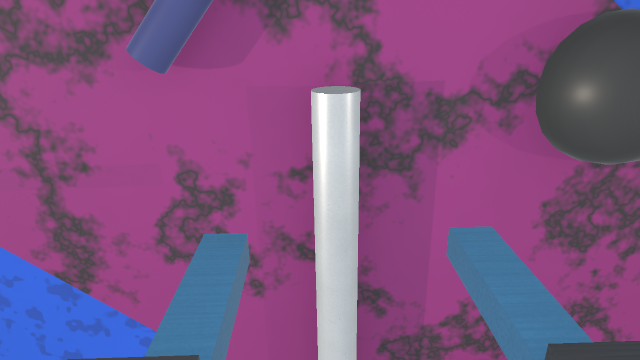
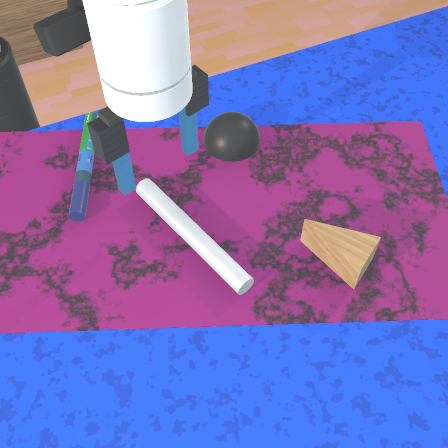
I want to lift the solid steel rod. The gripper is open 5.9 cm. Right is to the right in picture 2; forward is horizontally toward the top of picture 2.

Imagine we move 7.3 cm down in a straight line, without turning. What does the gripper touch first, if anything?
The table
